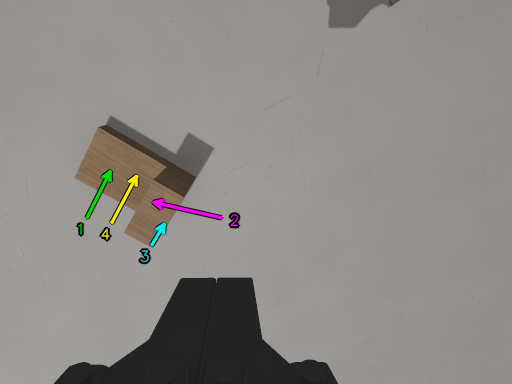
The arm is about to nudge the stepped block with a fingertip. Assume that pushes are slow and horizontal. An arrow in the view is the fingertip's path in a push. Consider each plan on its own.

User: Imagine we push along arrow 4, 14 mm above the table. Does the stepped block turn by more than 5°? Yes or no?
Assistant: Yes

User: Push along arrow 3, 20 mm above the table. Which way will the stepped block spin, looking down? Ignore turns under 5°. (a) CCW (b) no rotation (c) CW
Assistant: a
